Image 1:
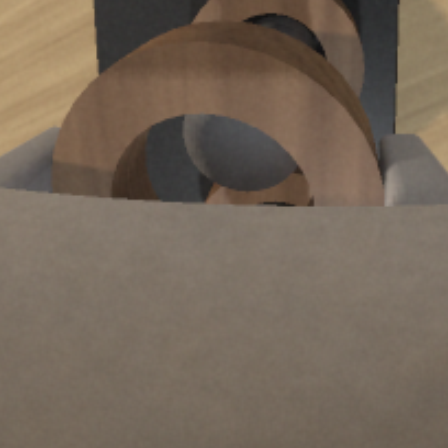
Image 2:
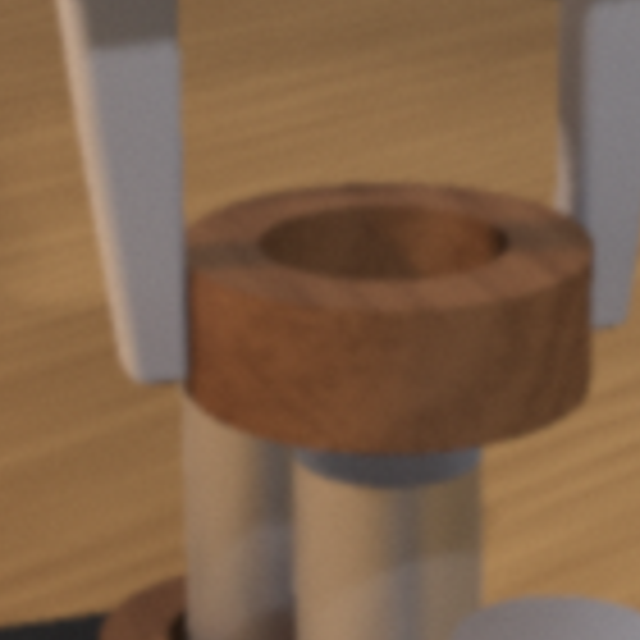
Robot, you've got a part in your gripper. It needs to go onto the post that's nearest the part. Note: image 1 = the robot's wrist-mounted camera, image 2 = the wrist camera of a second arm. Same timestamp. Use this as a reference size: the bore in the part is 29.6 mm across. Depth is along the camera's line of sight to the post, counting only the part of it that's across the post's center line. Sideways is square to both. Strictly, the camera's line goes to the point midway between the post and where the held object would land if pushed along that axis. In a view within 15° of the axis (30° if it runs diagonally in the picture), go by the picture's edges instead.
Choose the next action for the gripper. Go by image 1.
It's lined up and straight, so guide it straight on.
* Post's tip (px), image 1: (243, 135)
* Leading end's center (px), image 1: (229, 165)
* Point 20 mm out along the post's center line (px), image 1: (224, 181)
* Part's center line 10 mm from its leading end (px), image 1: (219, 191)
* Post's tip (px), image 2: (387, 451)
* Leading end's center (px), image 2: (384, 377)
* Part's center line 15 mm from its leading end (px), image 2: (383, 259)
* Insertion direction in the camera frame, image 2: [0.04, 0.96, 0.29]
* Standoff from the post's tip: 10.4 mm
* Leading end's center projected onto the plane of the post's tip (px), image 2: (384, 457)
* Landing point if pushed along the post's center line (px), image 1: (239, 143)
